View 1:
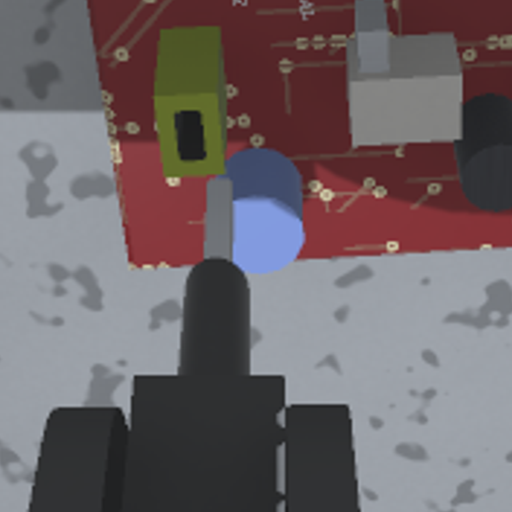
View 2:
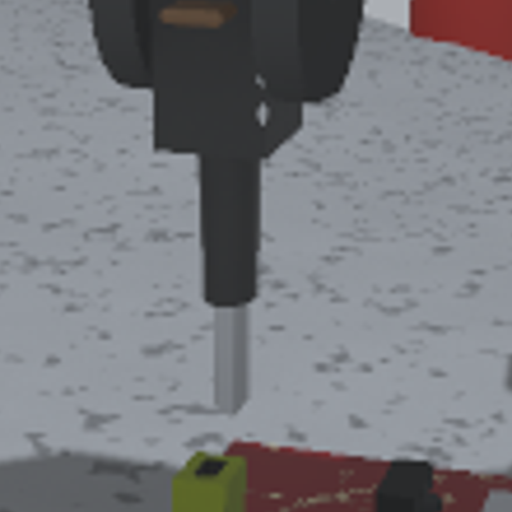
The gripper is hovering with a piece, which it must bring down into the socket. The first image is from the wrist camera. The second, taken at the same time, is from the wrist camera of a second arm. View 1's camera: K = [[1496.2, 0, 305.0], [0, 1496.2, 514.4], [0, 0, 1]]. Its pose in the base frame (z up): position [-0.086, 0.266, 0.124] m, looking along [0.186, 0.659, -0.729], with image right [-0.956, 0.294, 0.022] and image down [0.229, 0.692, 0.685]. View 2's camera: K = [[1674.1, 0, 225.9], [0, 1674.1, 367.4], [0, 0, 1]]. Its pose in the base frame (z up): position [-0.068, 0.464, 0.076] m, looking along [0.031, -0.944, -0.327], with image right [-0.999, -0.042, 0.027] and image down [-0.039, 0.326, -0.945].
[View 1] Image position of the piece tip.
(220, 200)
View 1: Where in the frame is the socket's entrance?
(190, 136)
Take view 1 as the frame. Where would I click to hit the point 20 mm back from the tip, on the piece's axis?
(213, 381)
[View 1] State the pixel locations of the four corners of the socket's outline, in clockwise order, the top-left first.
(172, 111), (201, 109), (206, 160), (179, 161)
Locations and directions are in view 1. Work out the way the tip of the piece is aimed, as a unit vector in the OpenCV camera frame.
[-0.01, -0.75, 0.66]
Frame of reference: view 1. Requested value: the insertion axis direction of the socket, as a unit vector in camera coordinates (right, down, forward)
[-0.02, -0.68, 0.73]
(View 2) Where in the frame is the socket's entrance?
(210, 468)
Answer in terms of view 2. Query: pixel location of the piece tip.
(232, 405)
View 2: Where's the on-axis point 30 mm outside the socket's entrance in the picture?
(218, 147)
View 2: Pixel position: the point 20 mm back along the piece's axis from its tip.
(229, 192)
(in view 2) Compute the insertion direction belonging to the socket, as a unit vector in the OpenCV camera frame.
[-0.03, 0.94, 0.33]
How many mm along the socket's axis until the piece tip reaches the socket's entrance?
7.1 mm
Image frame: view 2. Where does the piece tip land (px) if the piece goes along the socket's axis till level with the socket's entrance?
(230, 478)
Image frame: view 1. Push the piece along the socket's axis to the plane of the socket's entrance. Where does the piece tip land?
(222, 153)
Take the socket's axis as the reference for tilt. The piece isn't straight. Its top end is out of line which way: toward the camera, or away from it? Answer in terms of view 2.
toward
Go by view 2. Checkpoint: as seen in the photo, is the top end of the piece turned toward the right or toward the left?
left
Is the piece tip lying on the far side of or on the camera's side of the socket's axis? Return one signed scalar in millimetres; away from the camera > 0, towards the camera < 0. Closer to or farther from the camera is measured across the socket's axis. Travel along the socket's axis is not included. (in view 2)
-2.3
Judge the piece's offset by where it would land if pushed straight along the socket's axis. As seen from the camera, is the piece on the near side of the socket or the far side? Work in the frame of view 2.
near
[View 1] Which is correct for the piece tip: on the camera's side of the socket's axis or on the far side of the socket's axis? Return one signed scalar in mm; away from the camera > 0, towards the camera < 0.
1.3
